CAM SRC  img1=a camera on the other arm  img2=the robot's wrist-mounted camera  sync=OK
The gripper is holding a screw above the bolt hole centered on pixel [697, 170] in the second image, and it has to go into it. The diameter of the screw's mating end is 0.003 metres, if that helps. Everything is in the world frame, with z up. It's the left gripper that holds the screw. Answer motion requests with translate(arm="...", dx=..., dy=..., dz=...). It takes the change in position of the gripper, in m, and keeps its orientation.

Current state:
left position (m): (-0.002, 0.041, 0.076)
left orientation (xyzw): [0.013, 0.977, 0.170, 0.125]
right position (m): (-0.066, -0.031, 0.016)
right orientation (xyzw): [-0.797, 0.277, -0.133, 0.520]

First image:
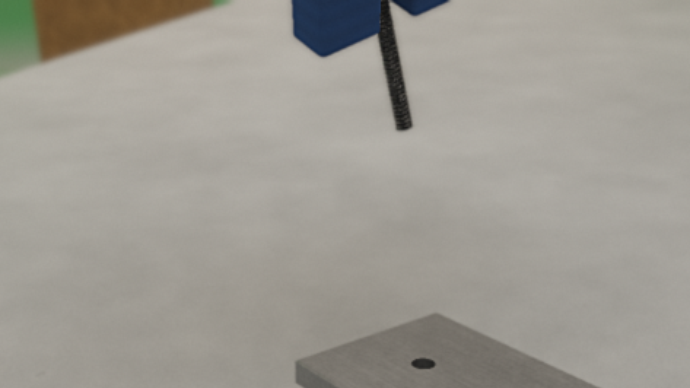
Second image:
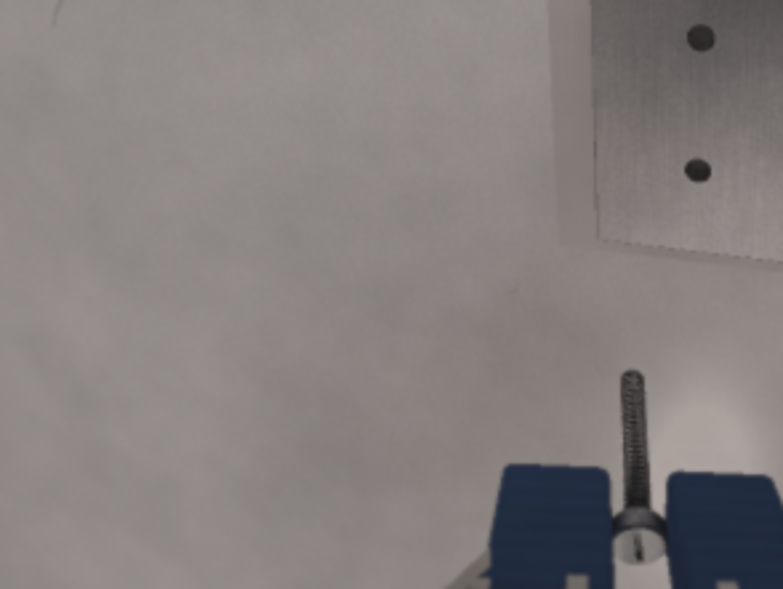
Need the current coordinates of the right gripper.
(-0.066, -0.031, 0.016)
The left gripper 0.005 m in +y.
translate(arm="left", dx=0.000, dy=0.005, dz=0.000)
